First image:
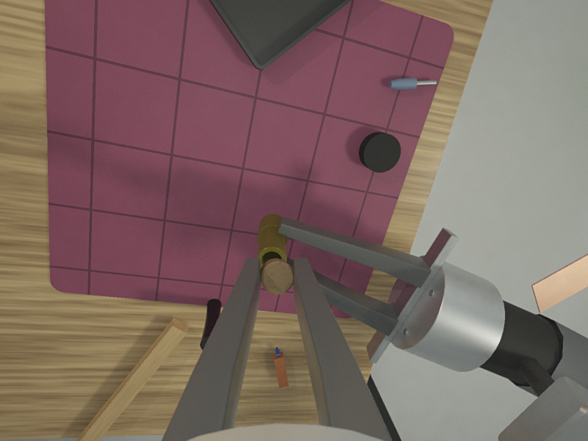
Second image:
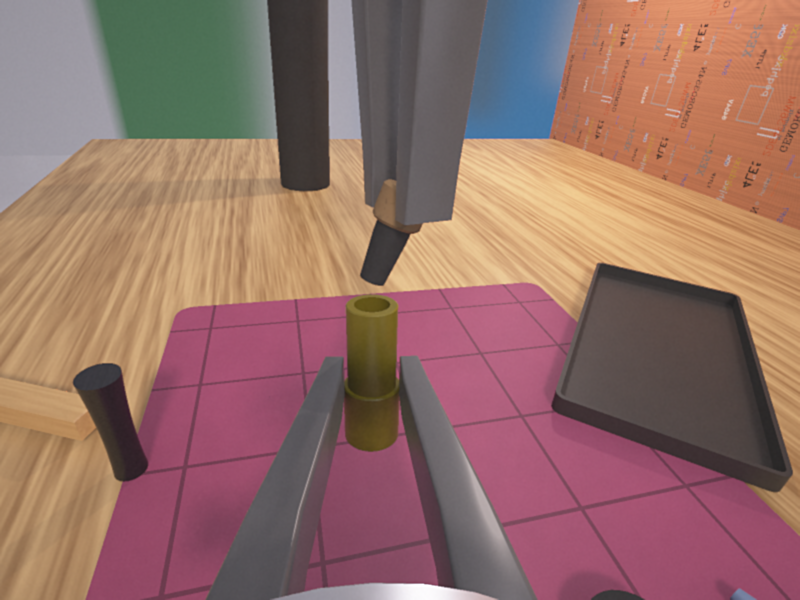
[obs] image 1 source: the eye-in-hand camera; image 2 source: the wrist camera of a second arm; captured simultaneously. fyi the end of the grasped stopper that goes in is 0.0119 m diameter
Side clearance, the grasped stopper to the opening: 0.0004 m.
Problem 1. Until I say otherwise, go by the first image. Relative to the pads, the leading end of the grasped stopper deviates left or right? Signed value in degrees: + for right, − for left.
-7

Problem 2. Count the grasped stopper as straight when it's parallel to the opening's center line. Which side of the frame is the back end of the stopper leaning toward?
Right

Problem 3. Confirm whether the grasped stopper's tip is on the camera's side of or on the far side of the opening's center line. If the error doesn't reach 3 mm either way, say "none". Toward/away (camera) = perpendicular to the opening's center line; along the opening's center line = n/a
none

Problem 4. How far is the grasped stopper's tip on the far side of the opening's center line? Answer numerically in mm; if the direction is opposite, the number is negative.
0

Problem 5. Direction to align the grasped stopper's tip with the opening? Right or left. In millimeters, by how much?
0 mm

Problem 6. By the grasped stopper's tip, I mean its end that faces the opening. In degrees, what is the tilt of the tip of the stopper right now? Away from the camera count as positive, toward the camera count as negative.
+20°

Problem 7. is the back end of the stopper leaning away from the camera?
no
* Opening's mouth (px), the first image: (271, 260)
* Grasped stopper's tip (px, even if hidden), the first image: (271, 268)
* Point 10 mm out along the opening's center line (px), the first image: (271, 268)
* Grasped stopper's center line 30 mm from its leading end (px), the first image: (277, 277)
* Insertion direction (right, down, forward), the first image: [-0.05, -0.35, 0.94]
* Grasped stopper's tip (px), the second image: (372, 279)
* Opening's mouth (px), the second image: (372, 304)
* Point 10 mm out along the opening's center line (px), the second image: (372, 277)
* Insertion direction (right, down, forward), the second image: [-0.03, 0.91, 0.41]
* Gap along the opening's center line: 9 mm
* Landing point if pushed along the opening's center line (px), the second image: (372, 304)
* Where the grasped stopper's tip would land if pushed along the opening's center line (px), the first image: (271, 260)
